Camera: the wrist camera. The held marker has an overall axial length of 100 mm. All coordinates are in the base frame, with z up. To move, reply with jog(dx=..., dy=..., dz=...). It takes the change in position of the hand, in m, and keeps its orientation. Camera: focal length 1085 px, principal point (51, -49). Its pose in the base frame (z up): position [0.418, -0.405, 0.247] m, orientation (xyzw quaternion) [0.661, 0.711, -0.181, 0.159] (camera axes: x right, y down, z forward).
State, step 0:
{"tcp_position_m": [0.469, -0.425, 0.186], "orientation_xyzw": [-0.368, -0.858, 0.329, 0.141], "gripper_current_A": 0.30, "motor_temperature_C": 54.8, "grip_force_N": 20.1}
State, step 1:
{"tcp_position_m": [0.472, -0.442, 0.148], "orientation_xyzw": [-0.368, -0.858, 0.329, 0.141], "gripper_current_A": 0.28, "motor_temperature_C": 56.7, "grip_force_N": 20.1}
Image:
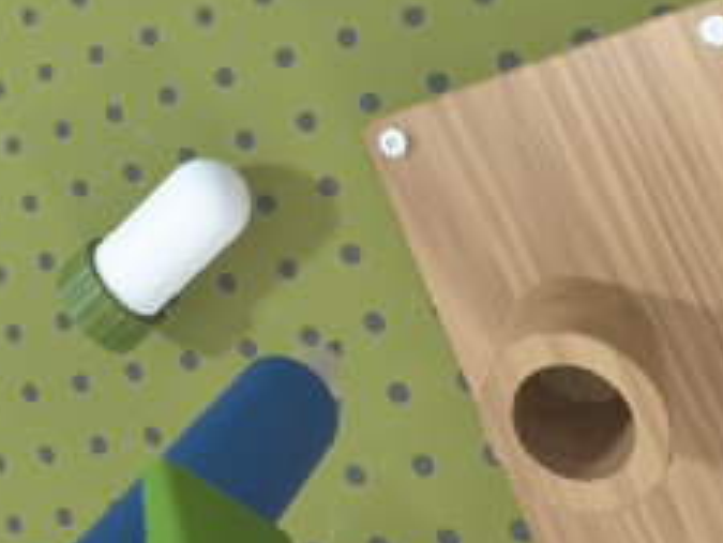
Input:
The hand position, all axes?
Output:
[0.472, -0.442, 0.148]

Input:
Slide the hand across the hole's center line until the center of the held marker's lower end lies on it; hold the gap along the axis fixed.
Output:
jog(dx=0.015, dy=0.028, dz=0.000)

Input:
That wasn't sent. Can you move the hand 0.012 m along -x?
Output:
jog(dx=-0.012, dy=0.000, dz=0.000)
